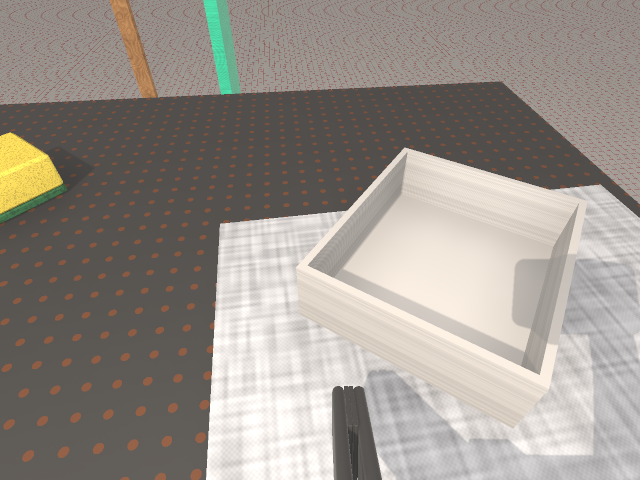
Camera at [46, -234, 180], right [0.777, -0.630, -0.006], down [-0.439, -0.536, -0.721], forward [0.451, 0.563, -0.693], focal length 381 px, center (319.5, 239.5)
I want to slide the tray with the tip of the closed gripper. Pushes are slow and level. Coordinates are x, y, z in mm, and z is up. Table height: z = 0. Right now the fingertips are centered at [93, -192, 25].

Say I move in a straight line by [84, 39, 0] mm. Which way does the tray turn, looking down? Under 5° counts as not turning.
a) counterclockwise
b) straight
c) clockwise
c
